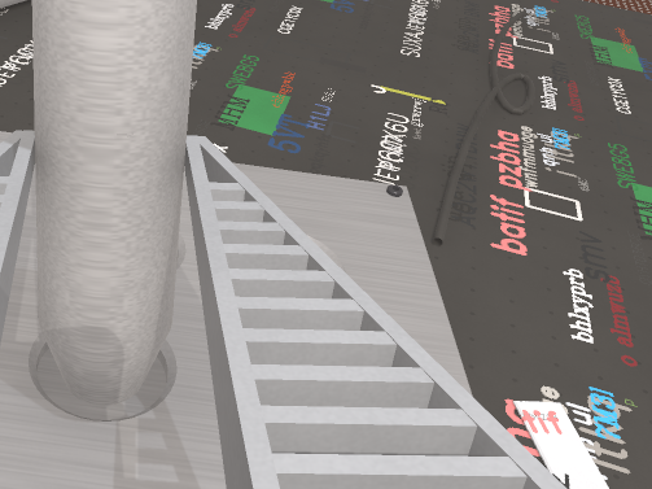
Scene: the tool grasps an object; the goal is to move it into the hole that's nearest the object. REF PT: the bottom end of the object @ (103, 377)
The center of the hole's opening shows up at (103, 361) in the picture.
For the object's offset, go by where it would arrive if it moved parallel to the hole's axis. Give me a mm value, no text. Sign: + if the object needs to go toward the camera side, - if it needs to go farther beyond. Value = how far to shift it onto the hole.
-6.5
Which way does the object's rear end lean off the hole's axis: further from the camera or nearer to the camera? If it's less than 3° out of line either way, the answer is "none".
further
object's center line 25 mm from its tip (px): (106, 293)
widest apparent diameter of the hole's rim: 132 px
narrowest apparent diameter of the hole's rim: 98 px
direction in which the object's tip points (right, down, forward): [-0.05, 0.88, 0.48]
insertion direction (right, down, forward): [-0.10, 0.81, 0.57]
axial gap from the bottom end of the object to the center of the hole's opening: 1.4 mm
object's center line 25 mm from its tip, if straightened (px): (112, 302)
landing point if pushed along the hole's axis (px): (103, 381)
